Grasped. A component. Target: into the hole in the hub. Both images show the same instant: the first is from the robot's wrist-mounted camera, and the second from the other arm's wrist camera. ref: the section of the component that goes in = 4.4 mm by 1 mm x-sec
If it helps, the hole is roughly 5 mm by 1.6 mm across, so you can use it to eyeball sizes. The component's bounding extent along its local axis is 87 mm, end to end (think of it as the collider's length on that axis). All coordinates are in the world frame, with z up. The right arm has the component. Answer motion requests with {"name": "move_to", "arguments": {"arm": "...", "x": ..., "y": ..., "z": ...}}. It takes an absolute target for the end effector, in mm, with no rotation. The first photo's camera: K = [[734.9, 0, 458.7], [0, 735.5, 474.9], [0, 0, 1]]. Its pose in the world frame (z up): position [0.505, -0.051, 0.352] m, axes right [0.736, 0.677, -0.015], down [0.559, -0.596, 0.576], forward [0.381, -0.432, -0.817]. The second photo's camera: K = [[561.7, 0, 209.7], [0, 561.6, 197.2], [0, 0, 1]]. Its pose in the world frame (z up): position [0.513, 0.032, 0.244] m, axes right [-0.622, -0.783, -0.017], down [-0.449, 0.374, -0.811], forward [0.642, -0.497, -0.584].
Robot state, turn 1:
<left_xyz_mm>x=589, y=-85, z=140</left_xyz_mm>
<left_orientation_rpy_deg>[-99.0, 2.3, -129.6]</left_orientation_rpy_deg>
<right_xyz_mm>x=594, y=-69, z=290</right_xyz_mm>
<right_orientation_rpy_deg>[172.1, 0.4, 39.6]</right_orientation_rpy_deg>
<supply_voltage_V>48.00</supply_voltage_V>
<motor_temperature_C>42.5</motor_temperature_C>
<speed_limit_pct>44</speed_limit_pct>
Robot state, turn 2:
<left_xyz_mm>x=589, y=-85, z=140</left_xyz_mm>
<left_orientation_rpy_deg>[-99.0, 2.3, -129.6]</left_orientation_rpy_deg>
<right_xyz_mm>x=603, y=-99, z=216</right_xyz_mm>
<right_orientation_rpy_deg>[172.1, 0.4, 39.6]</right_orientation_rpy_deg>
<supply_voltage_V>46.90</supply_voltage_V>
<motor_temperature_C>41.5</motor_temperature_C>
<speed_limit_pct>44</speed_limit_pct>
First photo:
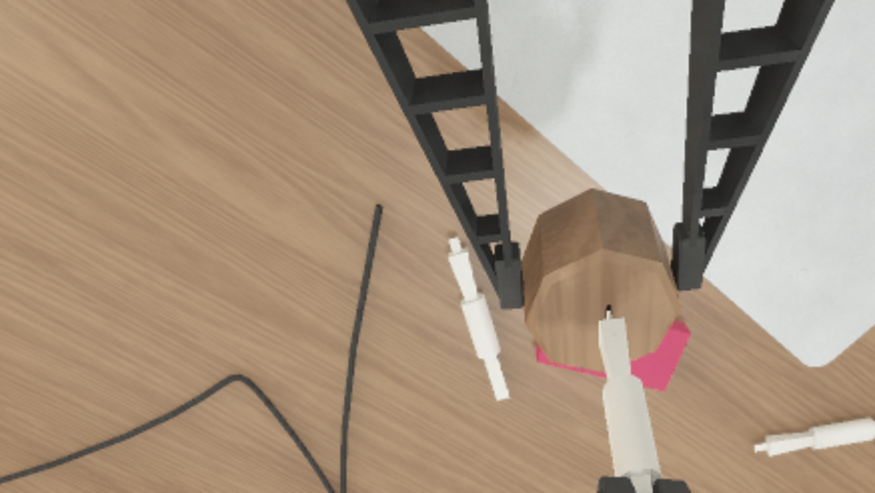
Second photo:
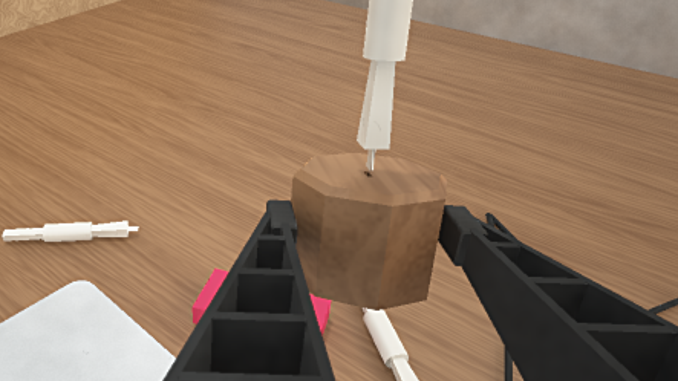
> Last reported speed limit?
44%

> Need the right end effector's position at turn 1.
x=594, y=-69, z=290

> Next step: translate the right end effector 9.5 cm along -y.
{"name": "move_to", "arguments": {"arm": "right", "x": 603, "y": -194, "z": 216}}
